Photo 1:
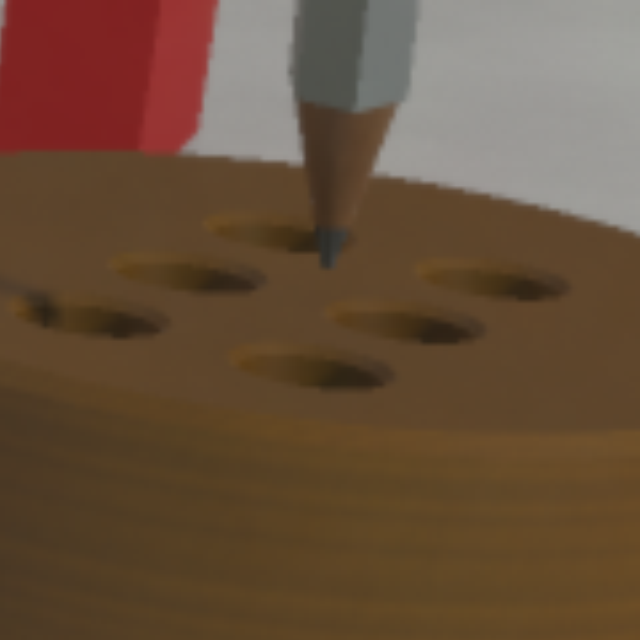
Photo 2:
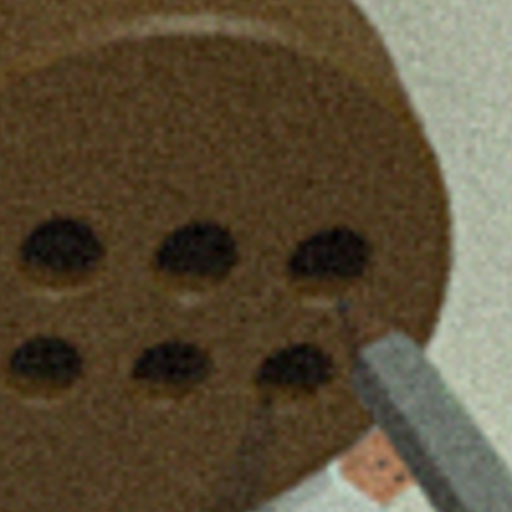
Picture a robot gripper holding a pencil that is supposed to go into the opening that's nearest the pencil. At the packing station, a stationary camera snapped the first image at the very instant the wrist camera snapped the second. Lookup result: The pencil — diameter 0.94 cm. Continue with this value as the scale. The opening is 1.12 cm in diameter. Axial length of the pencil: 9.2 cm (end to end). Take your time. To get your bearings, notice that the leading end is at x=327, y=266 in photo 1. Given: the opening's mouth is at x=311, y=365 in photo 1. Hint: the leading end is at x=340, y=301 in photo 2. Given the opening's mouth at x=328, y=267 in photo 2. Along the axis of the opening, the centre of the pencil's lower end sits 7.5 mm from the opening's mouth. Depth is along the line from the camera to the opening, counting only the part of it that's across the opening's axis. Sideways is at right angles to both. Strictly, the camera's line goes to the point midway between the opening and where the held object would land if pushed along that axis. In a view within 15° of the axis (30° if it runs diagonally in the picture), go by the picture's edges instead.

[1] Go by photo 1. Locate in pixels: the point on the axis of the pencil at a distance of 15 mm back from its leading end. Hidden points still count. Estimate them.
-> x=349, y=73

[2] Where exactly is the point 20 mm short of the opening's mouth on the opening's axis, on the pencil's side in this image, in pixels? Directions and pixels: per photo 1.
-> x=355, y=97

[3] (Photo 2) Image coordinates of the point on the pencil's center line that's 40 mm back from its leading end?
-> x=477, y=498

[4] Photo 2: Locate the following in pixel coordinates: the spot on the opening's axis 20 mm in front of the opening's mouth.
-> x=359, y=359

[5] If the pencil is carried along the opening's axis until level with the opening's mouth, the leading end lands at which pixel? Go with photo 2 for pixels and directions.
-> x=329, y=268

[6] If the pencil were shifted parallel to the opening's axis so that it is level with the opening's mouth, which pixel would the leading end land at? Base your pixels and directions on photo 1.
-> x=311, y=365

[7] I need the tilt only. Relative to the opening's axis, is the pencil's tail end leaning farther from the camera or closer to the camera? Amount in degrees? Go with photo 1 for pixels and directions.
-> closer, 11.1°
